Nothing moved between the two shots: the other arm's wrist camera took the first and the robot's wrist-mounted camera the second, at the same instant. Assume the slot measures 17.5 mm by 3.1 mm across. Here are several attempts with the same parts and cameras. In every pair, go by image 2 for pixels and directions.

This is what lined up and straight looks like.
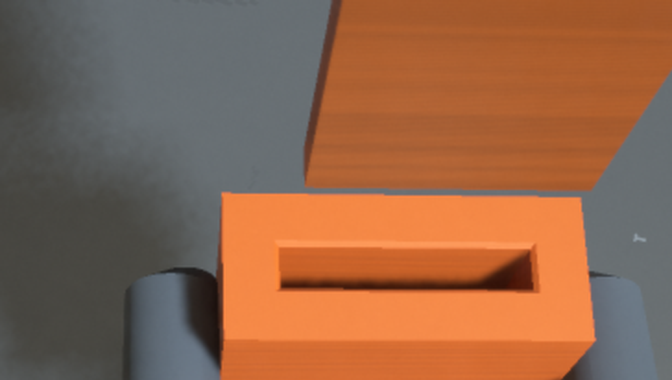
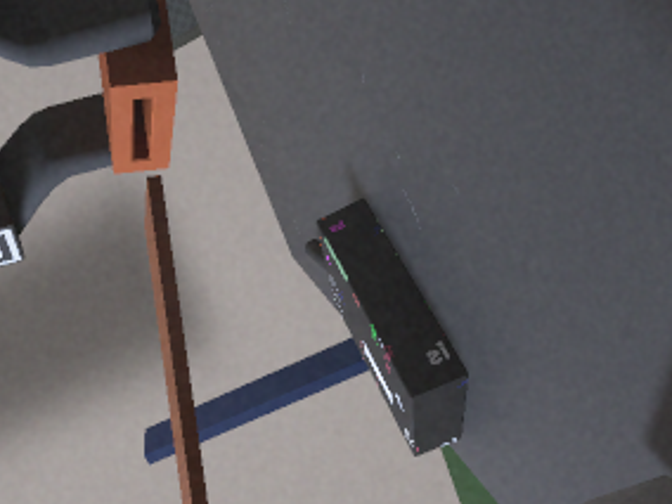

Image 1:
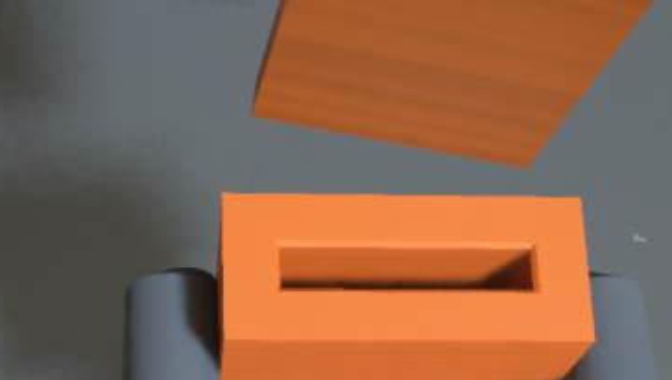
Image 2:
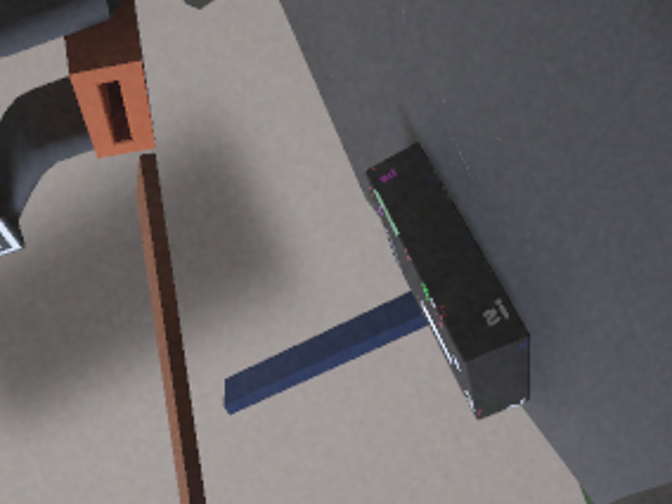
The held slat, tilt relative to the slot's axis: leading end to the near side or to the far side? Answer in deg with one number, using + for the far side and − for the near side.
-6
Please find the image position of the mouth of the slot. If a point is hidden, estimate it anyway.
[116, 115]
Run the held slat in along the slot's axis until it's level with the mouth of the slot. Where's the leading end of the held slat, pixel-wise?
[134, 101]

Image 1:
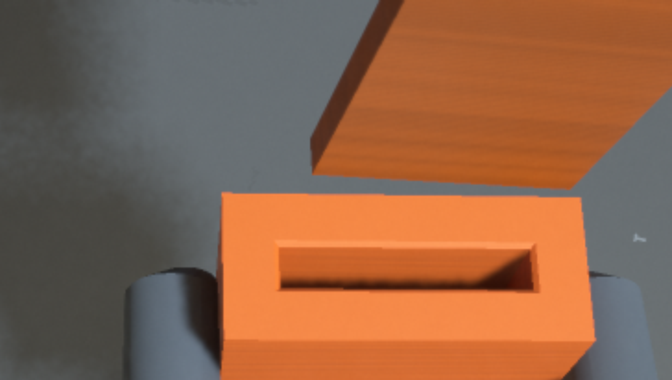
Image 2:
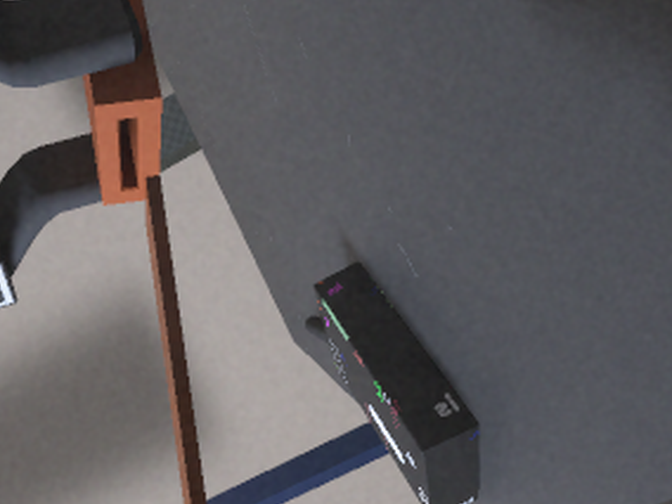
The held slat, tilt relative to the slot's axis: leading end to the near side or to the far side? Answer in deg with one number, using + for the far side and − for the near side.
-8
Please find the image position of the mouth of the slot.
[129, 156]
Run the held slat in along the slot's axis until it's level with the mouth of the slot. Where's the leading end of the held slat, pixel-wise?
[144, 157]

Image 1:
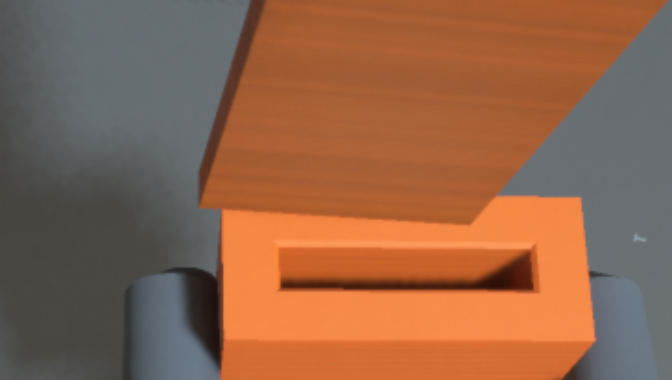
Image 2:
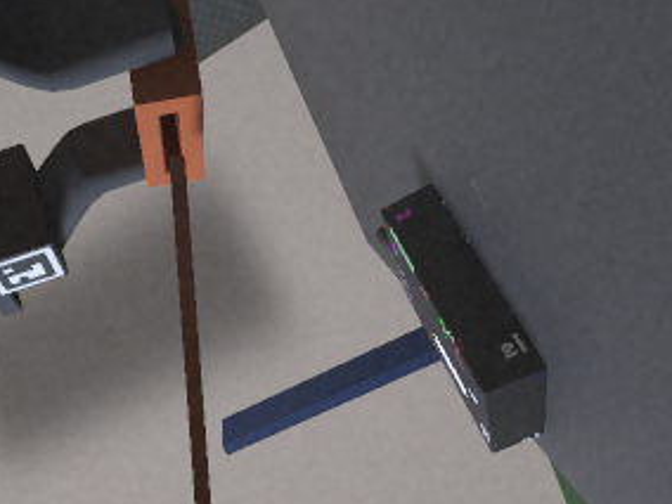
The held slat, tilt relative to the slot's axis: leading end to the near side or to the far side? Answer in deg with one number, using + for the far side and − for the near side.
-6
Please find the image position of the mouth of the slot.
[172, 145]
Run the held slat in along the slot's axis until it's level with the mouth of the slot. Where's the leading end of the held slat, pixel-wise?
[170, 124]
